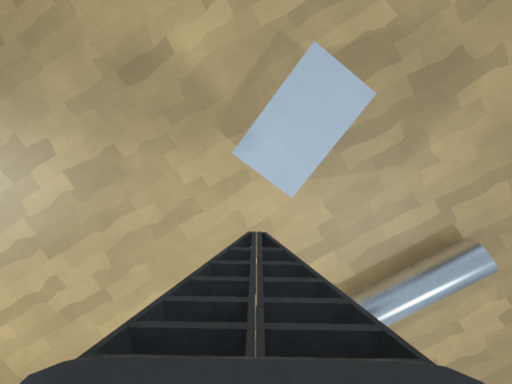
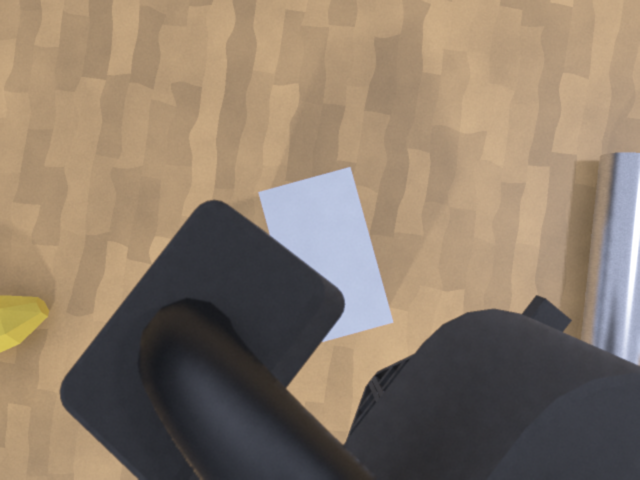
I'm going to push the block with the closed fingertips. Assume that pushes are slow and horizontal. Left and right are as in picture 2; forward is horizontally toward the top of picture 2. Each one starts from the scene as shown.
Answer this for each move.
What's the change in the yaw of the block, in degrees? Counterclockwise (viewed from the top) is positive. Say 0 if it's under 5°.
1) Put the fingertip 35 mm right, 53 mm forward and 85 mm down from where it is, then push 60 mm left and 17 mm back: -47
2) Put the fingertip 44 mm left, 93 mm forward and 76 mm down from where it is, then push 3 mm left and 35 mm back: 27
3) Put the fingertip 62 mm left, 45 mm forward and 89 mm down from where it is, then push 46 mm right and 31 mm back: 30
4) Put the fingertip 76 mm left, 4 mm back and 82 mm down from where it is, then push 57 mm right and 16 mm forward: 28
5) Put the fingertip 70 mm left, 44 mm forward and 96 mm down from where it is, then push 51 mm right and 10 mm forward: -50
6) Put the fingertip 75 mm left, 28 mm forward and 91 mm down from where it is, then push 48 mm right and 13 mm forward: 0
